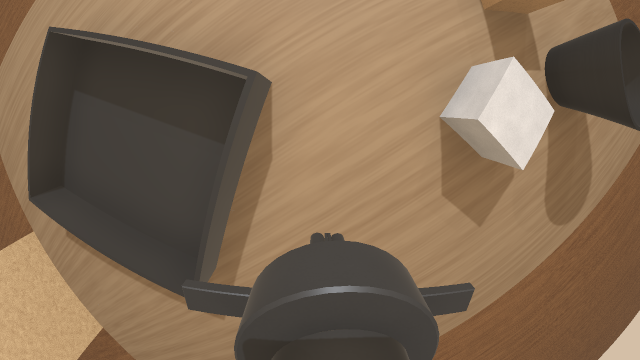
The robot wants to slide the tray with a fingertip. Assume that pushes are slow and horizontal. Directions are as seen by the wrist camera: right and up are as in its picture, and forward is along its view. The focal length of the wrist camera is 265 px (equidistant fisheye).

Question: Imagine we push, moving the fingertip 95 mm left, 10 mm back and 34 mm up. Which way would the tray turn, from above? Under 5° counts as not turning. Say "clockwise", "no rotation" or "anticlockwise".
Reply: no rotation

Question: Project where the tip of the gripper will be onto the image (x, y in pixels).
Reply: (175, 184)

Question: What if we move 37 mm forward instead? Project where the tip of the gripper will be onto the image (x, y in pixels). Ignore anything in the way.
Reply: (325, 229)

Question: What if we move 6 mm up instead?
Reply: (327, 230)

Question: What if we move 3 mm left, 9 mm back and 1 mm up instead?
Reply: (322, 241)

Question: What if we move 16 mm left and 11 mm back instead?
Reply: (298, 244)

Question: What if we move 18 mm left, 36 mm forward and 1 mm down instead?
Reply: (302, 231)

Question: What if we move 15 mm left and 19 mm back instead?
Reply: (299, 247)

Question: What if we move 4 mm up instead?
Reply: (327, 233)
